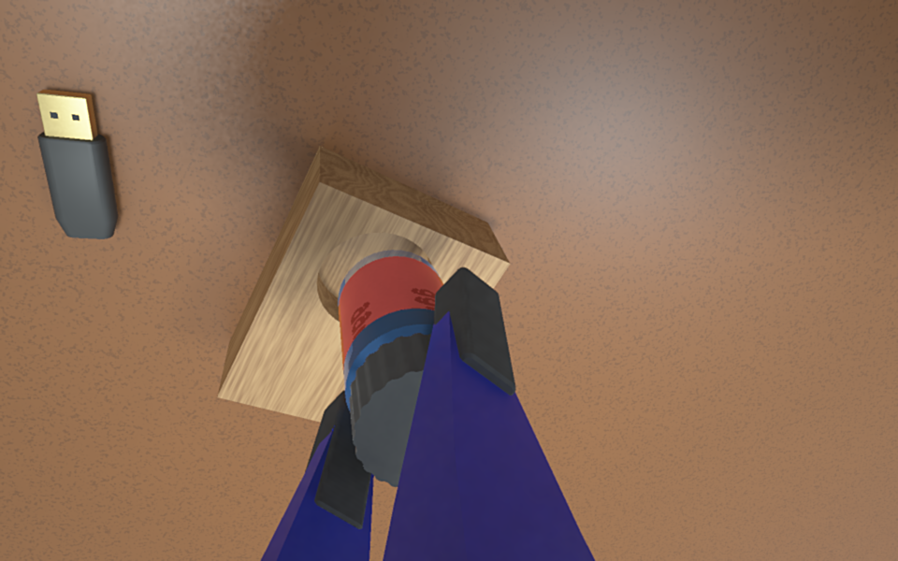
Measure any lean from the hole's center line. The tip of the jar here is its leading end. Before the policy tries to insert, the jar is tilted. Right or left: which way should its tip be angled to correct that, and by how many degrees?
Right, 2 degrees
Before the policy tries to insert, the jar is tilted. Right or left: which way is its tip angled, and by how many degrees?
Left, 2 degrees
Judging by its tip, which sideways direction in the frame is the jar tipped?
Left
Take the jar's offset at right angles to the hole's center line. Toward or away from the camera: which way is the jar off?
Toward the camera
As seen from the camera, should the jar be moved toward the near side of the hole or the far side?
far
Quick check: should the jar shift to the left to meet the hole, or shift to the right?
It should shift to the left.
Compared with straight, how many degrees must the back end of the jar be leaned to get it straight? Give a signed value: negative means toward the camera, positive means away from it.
+9°
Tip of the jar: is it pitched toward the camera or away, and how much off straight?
Away, 9°
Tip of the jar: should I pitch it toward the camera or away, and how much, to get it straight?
Toward, 9°
